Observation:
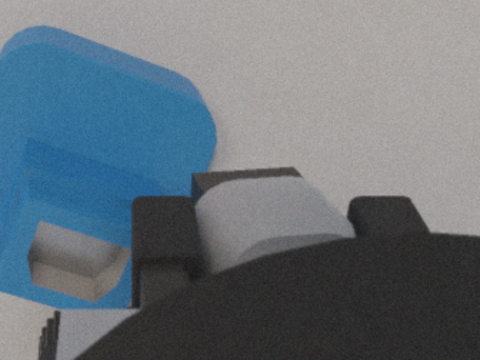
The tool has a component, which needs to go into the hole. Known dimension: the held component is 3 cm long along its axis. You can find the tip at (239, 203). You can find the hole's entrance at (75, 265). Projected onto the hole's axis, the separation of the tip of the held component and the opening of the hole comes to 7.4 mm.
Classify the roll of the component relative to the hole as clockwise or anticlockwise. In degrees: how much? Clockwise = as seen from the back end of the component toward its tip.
anticlockwise, 21°

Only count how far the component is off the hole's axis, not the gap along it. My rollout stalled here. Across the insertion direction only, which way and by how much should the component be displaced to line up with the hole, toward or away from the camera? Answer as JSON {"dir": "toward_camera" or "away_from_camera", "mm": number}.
{"dir": "away_from_camera", "mm": 9}

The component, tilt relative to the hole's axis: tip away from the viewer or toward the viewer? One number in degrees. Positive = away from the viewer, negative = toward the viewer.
-3

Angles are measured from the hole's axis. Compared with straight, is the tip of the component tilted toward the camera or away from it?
The tip is tilted 3° toward the camera.

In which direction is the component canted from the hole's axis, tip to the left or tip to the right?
left
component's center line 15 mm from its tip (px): (264, 240)
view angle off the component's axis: 31°
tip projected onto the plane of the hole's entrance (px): (232, 188)
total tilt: 7°
